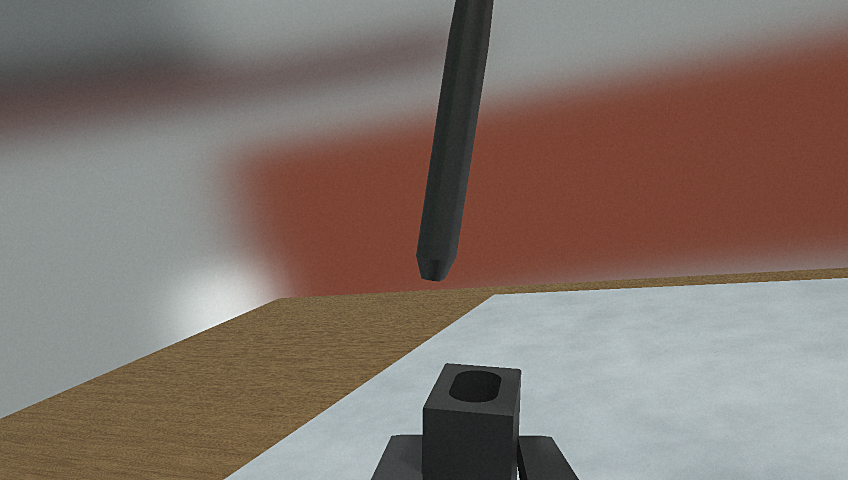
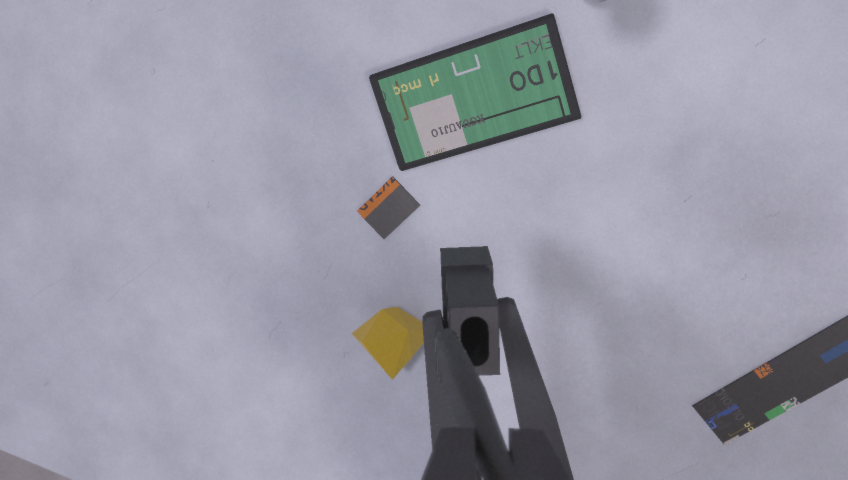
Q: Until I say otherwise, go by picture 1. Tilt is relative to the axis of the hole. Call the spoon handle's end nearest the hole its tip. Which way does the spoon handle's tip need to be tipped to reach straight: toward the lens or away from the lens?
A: Away from the lens, by 5°.
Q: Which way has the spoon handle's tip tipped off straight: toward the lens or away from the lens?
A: Toward the lens, by 5°.
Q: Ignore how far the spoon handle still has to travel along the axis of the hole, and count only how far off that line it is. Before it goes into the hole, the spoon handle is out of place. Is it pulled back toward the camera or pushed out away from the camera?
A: Pushed out
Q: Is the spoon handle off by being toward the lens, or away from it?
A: Away from the lens, 6.8 mm.
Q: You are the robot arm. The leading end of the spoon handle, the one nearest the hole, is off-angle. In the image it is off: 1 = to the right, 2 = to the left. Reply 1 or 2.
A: 2
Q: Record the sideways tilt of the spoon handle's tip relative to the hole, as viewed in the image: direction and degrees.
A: Left, 7°
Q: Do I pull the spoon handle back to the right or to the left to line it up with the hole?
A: right
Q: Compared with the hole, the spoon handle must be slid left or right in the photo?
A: Right
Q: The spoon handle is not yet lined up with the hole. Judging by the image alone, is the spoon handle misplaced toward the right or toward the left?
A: Toward the left
